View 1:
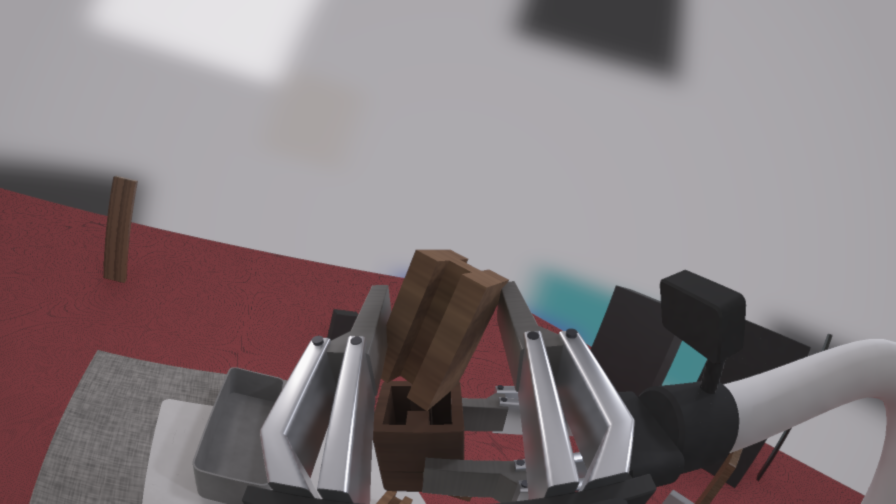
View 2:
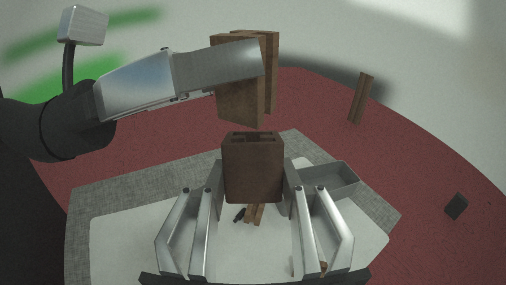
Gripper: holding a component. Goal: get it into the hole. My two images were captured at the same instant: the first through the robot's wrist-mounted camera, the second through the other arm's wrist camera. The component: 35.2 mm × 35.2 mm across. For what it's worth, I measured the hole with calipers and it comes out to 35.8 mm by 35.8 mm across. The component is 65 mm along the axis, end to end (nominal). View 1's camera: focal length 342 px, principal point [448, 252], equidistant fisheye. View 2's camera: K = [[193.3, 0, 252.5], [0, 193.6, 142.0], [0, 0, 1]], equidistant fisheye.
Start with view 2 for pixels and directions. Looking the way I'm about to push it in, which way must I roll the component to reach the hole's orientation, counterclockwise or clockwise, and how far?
Counterclockwise, 28°.
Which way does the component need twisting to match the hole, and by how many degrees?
Counterclockwise, 28°
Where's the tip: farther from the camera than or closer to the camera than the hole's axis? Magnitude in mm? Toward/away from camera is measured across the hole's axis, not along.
Farther, 0.4 mm
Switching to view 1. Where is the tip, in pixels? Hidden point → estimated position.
[415, 378]
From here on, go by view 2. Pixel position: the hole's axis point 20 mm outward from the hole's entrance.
[251, 112]
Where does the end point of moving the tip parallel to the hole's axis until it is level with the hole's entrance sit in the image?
[248, 136]
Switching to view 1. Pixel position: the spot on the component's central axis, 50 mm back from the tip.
[452, 294]
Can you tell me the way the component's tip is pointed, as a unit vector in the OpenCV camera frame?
[-0.38, 0.91, 0.19]
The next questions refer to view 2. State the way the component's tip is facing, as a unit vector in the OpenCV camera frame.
[0.01, 0.78, 0.63]
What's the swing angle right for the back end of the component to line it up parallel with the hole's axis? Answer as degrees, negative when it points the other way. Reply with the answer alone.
0
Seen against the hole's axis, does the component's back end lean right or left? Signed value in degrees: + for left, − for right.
0
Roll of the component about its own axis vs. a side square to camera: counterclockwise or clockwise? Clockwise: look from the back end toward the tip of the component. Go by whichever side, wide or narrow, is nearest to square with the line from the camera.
Clockwise
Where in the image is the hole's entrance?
[252, 136]
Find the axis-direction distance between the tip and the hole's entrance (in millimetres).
19.8 mm
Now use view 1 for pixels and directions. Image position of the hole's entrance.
[419, 404]
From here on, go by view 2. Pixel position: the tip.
[247, 113]
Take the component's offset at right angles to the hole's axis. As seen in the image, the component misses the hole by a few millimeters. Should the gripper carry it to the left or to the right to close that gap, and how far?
To the right, 3.4 mm
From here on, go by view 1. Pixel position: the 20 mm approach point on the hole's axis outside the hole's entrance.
[416, 374]
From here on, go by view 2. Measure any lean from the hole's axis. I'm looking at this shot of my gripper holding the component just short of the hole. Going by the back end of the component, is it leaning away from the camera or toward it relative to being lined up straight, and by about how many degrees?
Toward the camera, 24°
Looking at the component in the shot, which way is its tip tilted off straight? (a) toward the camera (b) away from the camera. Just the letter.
b
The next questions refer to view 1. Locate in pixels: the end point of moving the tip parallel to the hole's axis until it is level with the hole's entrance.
[418, 407]
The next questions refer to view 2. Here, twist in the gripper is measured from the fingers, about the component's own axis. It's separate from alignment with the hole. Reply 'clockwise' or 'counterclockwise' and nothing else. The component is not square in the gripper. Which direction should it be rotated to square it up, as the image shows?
counterclockwise
